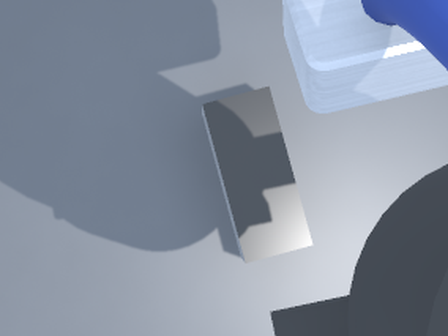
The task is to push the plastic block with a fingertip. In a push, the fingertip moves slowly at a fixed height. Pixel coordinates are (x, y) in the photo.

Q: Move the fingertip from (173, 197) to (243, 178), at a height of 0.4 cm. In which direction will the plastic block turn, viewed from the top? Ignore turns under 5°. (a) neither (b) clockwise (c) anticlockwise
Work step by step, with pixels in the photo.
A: In the photo, it goes mostly right.
The center of mass is at (254, 175).
The push's line passes through the center of mass.
Pushing right, through the center of mass, slides it with almost no turn.
Answer: a
